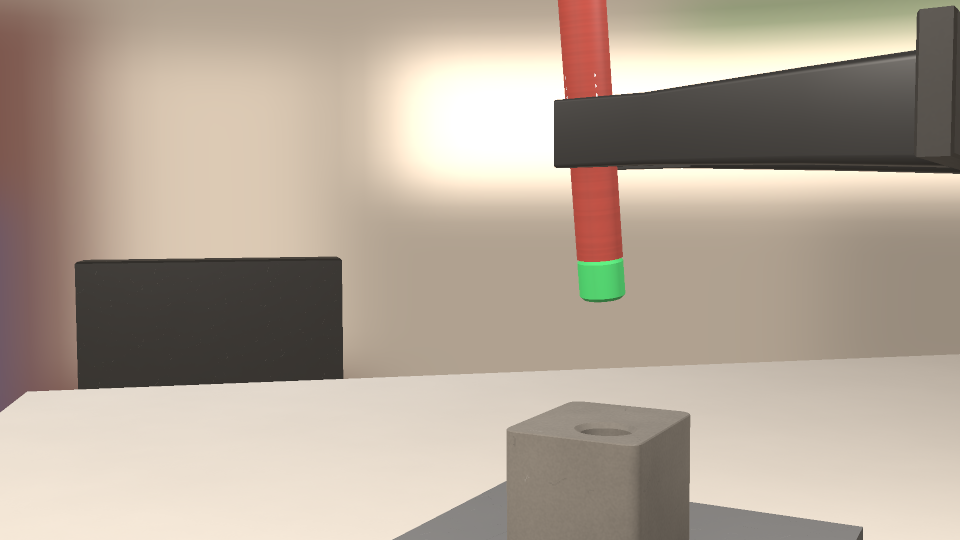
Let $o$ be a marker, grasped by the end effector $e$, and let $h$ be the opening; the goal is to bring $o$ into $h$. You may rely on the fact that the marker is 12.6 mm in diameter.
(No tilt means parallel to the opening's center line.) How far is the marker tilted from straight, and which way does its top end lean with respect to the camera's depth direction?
8 degrees, top end toward the camera

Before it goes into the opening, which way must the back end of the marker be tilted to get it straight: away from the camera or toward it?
The back end must be tilted 8° away from the camera.

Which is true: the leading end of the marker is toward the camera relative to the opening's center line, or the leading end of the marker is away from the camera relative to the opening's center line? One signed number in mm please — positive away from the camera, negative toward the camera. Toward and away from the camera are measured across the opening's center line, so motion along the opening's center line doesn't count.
0.4

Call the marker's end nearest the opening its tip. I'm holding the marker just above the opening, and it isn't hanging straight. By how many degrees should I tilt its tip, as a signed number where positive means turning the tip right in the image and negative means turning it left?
-4°

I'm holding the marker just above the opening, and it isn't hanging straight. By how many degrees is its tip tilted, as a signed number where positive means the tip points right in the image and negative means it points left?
4°

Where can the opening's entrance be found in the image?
[605, 428]

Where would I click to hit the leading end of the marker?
[602, 297]

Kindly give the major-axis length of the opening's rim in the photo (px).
53 px

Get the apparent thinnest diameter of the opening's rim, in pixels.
11 px

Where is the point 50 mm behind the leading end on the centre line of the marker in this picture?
[589, 115]

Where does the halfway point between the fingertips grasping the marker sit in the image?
[574, 136]

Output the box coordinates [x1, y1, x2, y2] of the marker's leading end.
[583, 293, 621, 302]

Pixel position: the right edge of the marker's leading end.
[621, 296]

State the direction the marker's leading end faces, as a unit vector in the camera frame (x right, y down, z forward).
[0.09, 0.98, 0.18]

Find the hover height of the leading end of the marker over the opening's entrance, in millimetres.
36.4 mm

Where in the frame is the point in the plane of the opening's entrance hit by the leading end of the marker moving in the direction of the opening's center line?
[602, 428]
